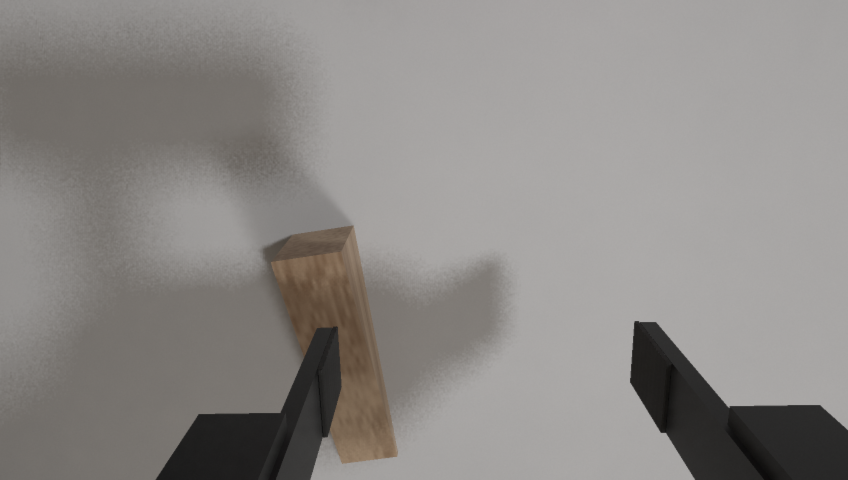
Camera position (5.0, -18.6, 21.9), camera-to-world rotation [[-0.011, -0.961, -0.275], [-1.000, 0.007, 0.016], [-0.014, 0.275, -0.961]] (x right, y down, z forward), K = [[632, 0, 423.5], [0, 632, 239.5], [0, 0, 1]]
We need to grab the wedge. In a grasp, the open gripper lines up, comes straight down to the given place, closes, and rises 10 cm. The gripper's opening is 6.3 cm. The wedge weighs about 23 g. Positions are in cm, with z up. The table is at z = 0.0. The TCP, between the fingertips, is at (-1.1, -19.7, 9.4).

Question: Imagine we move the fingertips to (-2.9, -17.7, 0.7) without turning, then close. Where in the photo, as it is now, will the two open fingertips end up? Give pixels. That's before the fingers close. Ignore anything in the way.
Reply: (320, 290) and (496, 287)

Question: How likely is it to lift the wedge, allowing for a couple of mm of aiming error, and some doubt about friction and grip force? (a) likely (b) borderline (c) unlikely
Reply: c

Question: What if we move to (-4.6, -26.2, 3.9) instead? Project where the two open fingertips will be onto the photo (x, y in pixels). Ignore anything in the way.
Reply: (575, 377) and (778, 374)

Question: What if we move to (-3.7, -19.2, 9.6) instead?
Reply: (320, 464) and (601, 460)
